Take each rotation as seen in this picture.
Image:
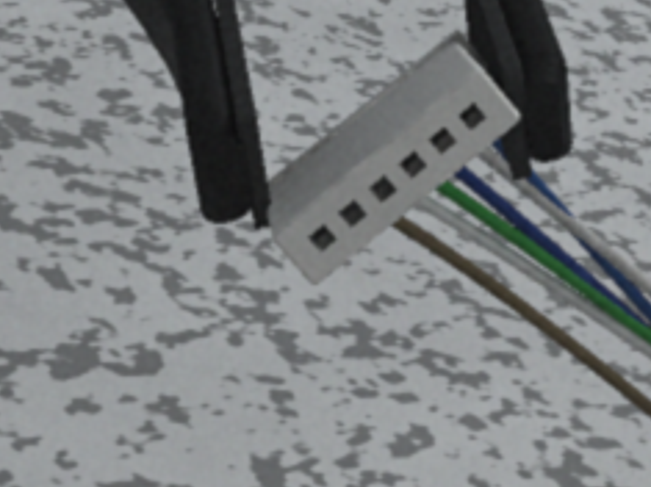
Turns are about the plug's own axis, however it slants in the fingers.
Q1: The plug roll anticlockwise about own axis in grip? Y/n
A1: yes
